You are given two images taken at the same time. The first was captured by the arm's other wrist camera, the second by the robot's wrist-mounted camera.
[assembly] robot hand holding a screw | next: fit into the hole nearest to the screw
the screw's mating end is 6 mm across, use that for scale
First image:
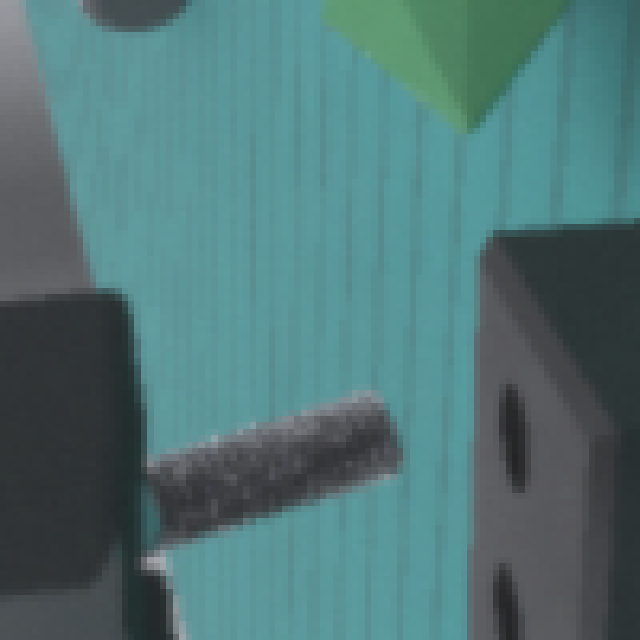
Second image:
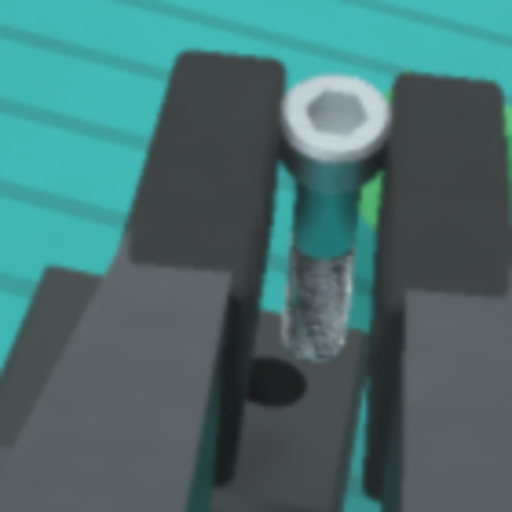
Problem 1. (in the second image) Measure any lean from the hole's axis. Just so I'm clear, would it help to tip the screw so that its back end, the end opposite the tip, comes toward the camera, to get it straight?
No
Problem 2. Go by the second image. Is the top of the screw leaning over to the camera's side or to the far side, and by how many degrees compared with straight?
To the camera's side, 16 degrees.
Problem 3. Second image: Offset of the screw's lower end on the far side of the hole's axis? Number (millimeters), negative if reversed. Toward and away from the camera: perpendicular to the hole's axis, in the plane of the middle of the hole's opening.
-4
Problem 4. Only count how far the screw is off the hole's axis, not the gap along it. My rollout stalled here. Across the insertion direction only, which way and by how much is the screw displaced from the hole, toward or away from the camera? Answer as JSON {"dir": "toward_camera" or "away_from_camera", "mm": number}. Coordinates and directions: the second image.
{"dir": "toward_camera", "mm": 4}
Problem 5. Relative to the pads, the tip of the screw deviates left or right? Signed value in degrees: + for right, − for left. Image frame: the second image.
0
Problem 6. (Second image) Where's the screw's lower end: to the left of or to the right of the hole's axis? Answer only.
Right
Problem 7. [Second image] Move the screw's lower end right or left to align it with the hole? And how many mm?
3 mm left
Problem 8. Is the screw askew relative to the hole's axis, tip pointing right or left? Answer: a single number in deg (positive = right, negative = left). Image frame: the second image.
4
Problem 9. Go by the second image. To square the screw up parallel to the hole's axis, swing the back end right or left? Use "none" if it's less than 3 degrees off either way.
Right
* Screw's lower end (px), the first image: x=381, y=434
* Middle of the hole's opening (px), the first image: x=514, y=437
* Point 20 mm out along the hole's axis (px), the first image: x=215, y=466
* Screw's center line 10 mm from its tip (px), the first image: x=241, y=478
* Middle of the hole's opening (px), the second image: x=270, y=381
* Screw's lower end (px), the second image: x=313, y=337
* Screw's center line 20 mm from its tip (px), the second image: x=326, y=211
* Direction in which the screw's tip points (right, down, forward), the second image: [-0.13, 0.65, 0.75]
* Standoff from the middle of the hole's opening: 10 mm
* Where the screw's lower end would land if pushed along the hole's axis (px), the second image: x=296, y=413
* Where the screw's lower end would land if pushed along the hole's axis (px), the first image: x=530, y=419
